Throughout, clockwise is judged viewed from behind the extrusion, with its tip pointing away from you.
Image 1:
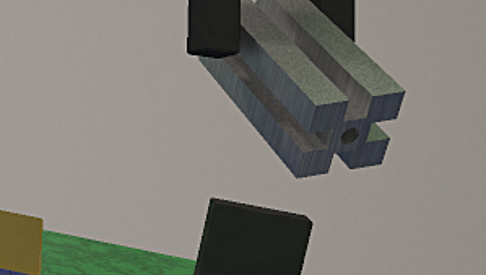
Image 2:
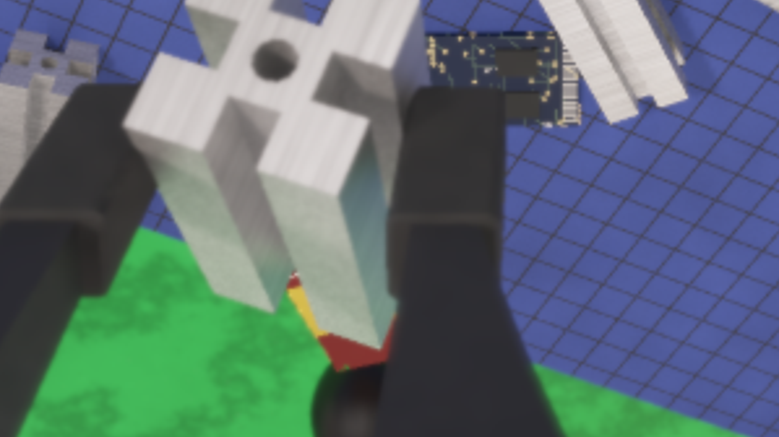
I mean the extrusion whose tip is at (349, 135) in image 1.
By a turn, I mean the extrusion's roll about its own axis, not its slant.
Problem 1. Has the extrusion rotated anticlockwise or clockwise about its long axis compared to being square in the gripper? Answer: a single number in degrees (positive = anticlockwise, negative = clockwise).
-18
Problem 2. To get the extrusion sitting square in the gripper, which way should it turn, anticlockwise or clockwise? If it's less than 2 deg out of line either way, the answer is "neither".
Anticlockwise
